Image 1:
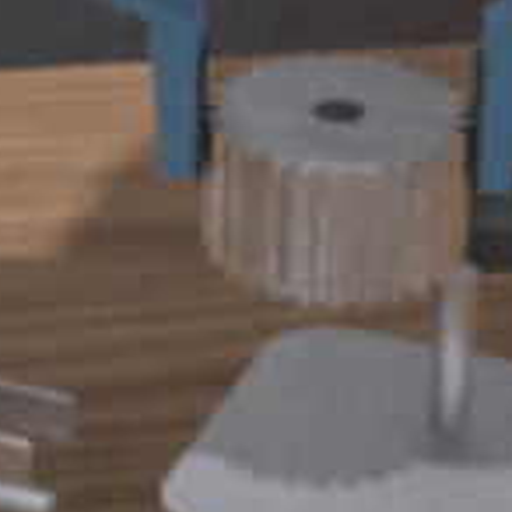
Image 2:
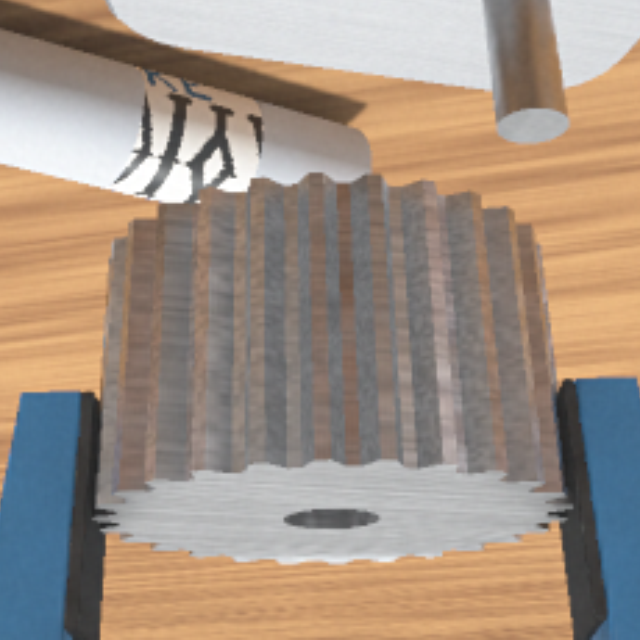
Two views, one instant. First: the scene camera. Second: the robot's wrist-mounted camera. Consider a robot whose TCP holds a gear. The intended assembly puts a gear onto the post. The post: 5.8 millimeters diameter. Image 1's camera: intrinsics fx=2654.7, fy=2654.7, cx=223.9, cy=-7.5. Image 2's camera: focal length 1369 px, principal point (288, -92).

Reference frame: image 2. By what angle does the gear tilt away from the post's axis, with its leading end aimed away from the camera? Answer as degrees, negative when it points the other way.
-2
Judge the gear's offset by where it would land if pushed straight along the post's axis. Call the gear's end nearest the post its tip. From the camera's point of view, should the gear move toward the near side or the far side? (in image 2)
Toward the near side.
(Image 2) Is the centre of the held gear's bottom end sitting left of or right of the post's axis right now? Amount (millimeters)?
left, 17.7 mm
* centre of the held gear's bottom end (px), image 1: (334, 241)
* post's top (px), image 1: (457, 271)
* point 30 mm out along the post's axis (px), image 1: (468, 71)
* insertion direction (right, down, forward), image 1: [-0.02, 0.93, 0.37]
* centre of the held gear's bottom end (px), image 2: (324, 262)
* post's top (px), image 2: (532, 126)
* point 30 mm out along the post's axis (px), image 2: (586, 523)
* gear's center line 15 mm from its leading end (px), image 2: (329, 454)
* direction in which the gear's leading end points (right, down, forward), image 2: [-0.01, -0.82, 0.58]
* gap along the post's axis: 7.8 mm
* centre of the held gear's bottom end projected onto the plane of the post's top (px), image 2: (322, 175)
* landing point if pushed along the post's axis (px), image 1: (332, 292)
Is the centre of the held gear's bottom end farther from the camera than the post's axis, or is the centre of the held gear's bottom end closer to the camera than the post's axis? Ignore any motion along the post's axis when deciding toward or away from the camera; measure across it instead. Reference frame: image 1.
closer
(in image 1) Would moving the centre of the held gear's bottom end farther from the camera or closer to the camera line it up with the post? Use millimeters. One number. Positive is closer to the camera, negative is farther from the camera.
-8.3
